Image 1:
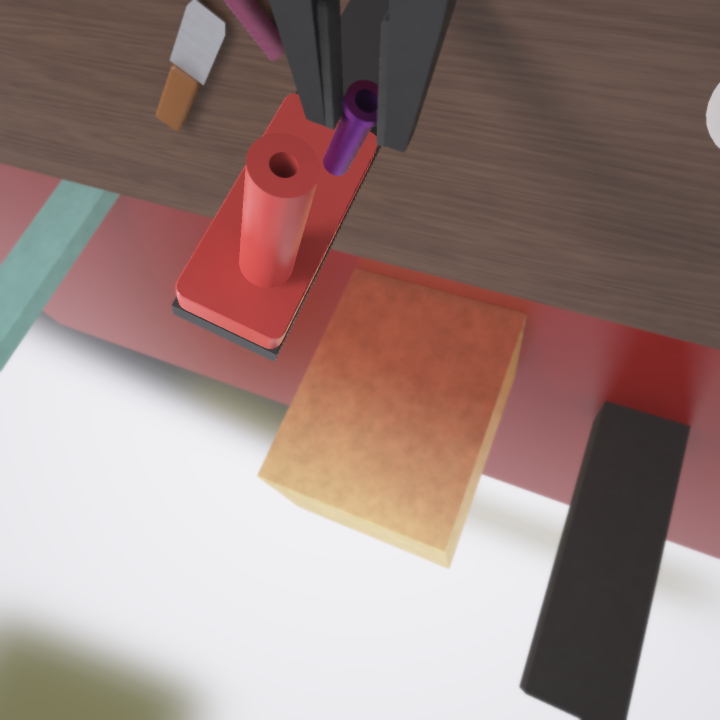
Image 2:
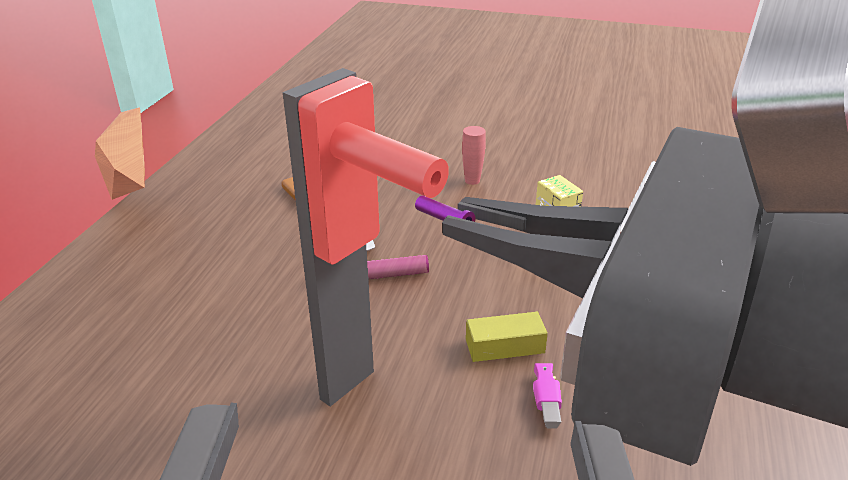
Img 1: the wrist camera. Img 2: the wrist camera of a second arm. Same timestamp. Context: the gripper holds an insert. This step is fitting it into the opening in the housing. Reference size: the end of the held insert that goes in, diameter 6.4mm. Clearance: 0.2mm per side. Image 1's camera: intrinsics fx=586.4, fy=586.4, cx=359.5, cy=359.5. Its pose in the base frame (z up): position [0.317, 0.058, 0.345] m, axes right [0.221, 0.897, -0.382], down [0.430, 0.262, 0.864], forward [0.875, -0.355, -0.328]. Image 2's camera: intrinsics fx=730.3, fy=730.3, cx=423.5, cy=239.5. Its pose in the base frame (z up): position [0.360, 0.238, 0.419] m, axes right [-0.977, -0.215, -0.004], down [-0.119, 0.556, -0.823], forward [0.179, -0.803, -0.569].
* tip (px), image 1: (336, 162)
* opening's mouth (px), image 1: (283, 165)
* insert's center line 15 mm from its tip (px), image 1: (352, 130)
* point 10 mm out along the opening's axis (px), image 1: (288, 138)
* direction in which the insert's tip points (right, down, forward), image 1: [-0.26, 0.13, 0.96]
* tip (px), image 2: (420, 203)
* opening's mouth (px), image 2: (435, 178)
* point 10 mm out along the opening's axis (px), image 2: (455, 186)
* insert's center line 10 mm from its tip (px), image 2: (438, 210)
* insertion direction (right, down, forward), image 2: [-0.76, -0.36, 0.53]
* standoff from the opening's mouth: 1 mm
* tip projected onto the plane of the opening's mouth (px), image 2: (419, 202)
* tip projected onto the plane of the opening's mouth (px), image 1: (335, 164)
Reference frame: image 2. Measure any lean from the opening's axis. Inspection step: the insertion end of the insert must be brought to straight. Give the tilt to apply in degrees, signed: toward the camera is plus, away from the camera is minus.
7.5°
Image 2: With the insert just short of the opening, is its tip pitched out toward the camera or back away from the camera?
Back away from the camera
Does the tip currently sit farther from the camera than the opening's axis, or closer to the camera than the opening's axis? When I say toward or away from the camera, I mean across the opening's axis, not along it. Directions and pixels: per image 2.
closer
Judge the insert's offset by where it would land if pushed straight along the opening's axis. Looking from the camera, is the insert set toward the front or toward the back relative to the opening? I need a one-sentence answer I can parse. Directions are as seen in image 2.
It is set toward the front.
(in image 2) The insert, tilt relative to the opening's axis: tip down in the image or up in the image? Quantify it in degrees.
1.4 degrees down
